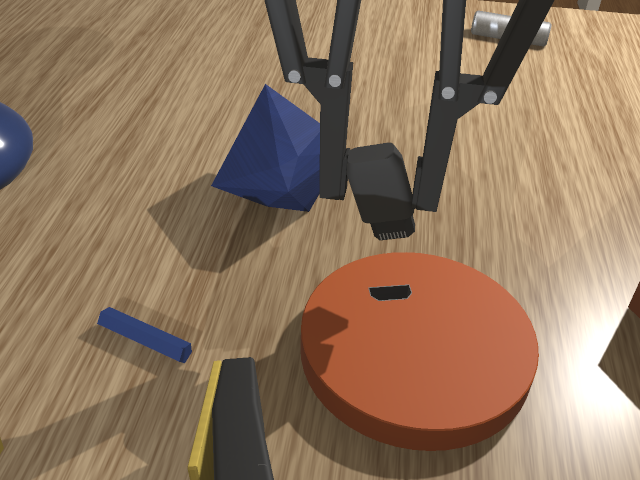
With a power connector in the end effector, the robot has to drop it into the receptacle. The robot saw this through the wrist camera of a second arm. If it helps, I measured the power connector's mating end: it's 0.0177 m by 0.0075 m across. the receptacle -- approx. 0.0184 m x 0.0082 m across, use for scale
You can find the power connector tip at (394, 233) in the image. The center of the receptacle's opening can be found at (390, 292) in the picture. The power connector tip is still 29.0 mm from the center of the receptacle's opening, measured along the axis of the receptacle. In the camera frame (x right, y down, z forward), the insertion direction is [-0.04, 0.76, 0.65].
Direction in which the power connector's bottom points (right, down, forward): [0.28, 0.71, 0.64]
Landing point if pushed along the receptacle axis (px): (387, 282)
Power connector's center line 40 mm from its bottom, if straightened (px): (405, 154)
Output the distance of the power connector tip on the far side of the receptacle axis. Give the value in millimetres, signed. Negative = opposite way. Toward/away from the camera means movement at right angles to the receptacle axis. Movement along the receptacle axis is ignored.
6.6
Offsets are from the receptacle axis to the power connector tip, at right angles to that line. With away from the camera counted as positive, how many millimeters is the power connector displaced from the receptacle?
6.6 mm
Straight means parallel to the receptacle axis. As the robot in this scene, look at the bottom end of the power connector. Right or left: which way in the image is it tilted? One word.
right
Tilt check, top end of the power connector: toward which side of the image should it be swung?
Right
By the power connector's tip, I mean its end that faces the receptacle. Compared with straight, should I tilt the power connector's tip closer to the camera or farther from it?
Closer to the camera.
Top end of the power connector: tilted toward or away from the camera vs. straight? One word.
toward
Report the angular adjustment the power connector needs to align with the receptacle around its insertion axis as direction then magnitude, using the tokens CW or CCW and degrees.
CCW 16.7
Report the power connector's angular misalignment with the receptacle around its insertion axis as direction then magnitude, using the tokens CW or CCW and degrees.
CW 16.7
